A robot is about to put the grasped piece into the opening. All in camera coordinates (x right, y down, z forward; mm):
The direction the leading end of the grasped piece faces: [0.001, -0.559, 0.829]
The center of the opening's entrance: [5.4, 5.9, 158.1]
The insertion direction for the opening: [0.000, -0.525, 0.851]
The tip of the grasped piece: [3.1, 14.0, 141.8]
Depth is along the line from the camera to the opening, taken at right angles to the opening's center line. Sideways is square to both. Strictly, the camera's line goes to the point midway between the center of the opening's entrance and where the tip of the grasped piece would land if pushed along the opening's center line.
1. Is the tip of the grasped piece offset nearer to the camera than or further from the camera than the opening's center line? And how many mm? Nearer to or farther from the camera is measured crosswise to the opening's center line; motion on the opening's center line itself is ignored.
Nearer, 2 mm
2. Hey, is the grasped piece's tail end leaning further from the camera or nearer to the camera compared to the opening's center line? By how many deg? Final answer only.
Further, 2 degrees
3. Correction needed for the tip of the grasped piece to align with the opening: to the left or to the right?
Right
